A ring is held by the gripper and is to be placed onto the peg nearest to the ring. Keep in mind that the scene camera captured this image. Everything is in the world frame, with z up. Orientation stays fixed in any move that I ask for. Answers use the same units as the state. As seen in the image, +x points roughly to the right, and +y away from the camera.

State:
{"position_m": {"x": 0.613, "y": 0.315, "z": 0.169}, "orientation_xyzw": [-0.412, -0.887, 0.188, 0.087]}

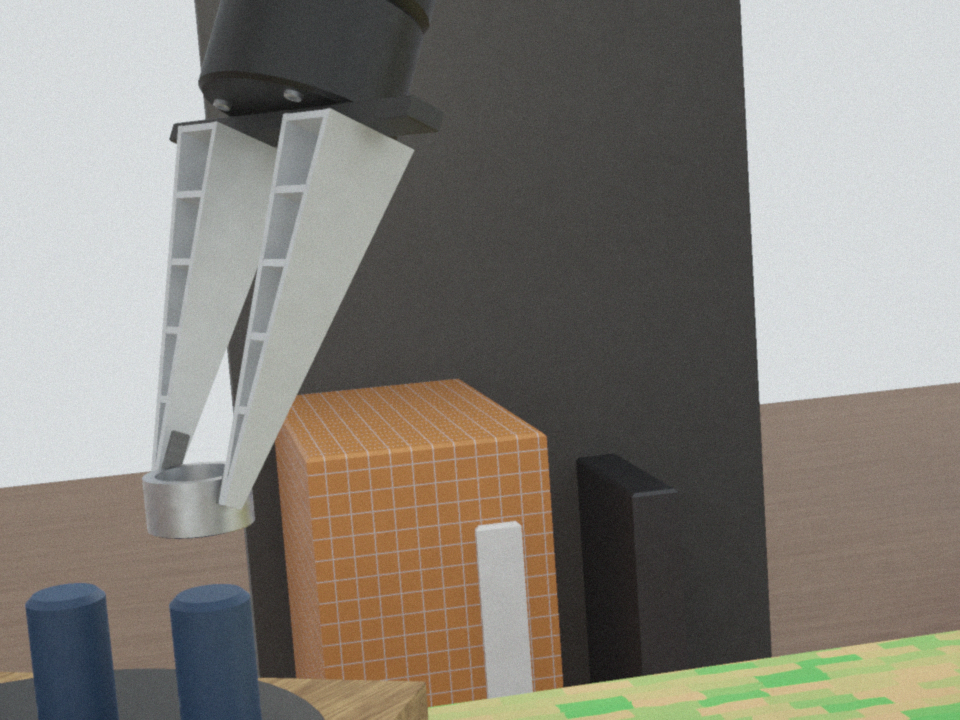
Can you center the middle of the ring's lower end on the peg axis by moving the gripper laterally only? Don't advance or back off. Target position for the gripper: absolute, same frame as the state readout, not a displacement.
{"x": 0.613, "y": 0.315, "z": 0.169}

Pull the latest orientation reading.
[-0.412, -0.887, 0.188, 0.087]

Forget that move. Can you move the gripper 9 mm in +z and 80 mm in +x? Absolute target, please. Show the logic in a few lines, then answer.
Now at {"x": 0.613, "y": 0.315, "z": 0.169}
Move by {"x": 0.080, "y": 0.000, "z": 0.009}
x: 0.613 + 0.080 = 0.693
y: 0.315 + 0.000 = 0.315
z: 0.169 + 0.009 = 0.178
Answer: {"x": 0.693, "y": 0.315, "z": 0.178}
